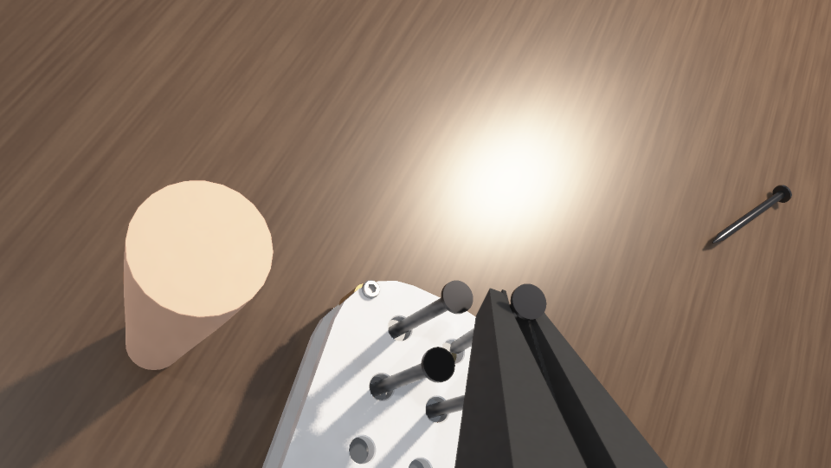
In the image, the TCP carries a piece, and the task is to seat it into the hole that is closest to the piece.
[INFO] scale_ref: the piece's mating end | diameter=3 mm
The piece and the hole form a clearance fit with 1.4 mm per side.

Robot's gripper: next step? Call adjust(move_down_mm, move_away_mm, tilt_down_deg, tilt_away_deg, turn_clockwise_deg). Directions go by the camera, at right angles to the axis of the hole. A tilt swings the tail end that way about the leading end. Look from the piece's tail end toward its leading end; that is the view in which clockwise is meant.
adjust(0.3, 0.7, 3, 7, 0)
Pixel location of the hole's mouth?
[453, 351]
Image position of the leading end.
[450, 351]
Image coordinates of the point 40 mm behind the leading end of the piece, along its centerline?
[518, 308]
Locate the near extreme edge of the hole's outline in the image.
[443, 355]
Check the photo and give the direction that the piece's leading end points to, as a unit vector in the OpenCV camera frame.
[-0.27, 0.34, 0.90]
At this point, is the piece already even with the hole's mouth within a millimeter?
yes
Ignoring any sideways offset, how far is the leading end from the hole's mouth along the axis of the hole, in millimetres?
0.2 mm
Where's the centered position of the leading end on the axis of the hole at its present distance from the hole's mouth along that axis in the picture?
[453, 351]
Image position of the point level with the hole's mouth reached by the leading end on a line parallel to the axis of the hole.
[450, 351]
